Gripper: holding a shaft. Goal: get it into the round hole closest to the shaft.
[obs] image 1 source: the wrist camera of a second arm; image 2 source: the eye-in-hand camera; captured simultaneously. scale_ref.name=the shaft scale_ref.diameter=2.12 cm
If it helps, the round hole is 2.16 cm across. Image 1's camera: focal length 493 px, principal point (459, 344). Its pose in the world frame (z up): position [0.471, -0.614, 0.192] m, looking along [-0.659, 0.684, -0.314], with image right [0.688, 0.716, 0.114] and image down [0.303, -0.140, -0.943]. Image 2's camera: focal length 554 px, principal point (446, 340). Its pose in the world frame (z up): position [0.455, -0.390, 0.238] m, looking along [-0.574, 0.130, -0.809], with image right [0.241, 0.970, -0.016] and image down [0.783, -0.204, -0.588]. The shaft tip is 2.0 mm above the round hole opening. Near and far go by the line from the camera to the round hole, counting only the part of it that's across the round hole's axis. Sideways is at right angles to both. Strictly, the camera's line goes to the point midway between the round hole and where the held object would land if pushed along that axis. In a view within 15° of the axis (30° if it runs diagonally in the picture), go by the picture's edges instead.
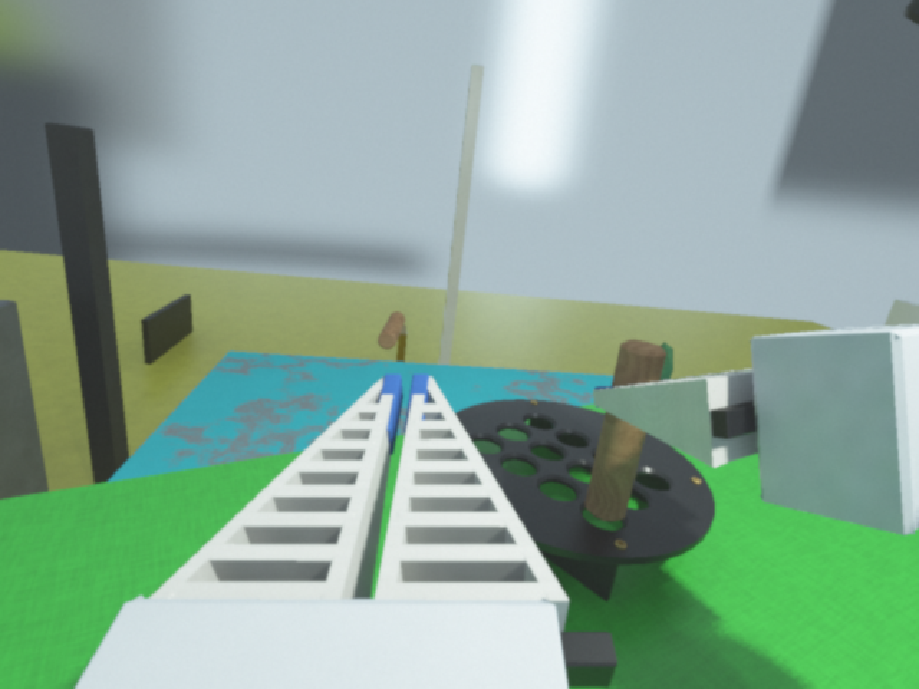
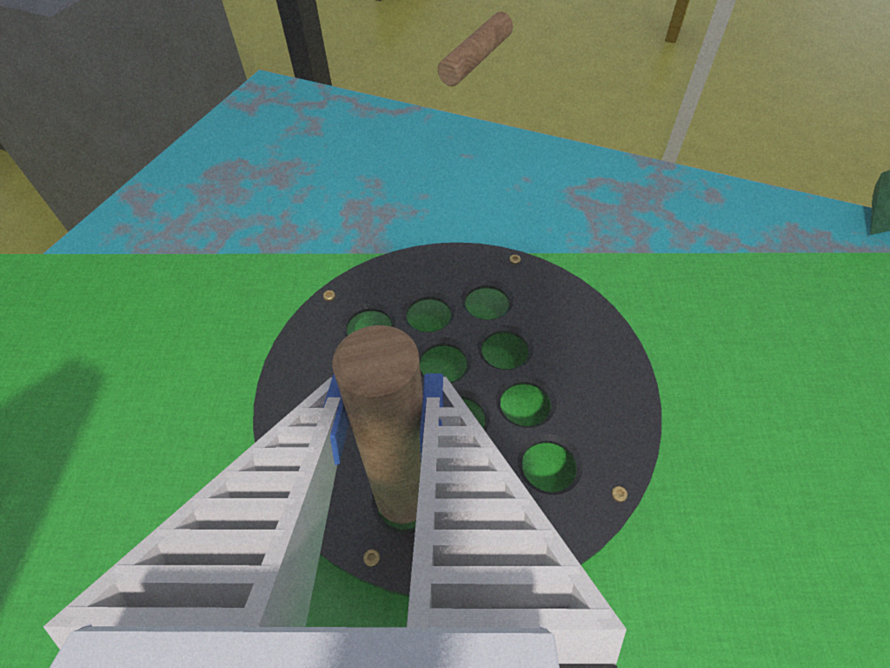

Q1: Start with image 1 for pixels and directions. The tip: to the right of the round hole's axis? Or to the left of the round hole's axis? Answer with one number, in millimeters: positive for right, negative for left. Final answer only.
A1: -0.1

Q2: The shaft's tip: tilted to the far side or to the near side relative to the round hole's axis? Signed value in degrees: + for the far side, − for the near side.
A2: 0
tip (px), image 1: (604, 511)
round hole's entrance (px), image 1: (603, 514)
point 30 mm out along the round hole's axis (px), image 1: (615, 465)
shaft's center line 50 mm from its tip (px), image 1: (624, 427)
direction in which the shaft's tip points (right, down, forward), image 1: [-0.11, 0.95, 0.31]
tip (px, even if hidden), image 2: (404, 497)
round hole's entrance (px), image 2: (405, 499)
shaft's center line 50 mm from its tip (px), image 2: (391, 437)
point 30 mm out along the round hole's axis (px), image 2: (398, 467)
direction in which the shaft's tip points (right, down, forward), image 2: [0.01, 0.59, 0.80]
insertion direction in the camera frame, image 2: [0.02, 0.59, 0.81]
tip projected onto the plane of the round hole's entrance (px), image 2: (404, 499)
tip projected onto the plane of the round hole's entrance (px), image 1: (603, 514)
